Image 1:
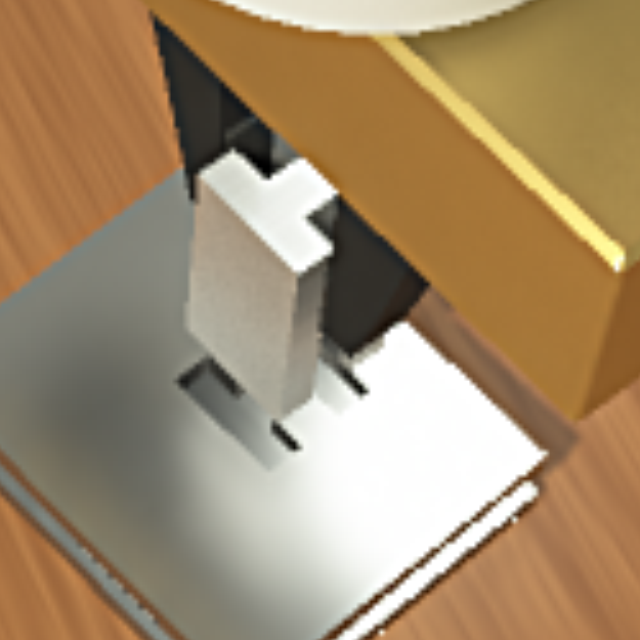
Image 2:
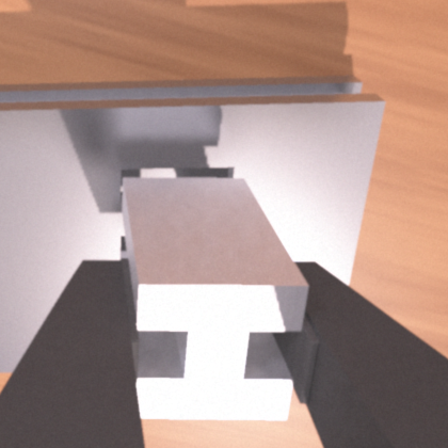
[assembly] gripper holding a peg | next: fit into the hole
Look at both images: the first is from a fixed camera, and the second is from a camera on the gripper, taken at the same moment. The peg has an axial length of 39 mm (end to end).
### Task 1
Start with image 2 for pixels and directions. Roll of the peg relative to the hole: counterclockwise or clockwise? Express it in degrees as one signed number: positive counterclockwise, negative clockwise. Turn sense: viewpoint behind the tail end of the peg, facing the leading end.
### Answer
-1
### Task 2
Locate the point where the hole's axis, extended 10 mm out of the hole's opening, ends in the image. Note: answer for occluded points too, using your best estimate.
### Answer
[181, 243]
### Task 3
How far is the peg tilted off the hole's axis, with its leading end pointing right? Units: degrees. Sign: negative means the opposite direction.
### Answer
-1
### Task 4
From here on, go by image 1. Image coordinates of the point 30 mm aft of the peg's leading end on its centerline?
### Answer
[300, 222]
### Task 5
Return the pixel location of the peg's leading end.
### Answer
[284, 338]
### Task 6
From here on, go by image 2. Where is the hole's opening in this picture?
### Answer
[174, 218]
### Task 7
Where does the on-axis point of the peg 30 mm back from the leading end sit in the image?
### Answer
[205, 319]
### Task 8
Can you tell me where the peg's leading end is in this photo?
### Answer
[179, 232]
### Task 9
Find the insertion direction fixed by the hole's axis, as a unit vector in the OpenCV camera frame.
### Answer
[0.02, -0.49, 0.87]
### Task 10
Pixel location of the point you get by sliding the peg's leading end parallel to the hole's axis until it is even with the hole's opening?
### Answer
[172, 206]
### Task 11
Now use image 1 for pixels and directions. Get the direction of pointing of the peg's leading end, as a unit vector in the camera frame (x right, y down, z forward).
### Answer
[-0.08, 0.43, 0.90]
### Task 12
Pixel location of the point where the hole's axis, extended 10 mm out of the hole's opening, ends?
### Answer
[274, 352]
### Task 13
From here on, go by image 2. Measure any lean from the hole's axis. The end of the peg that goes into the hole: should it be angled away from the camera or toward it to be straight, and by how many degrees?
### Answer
Toward the camera, 4°
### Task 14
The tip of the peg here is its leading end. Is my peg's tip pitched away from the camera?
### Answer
Yes.
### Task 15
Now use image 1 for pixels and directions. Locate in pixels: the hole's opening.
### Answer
[273, 385]
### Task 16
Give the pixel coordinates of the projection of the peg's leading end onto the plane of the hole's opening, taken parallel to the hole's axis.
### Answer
[283, 373]
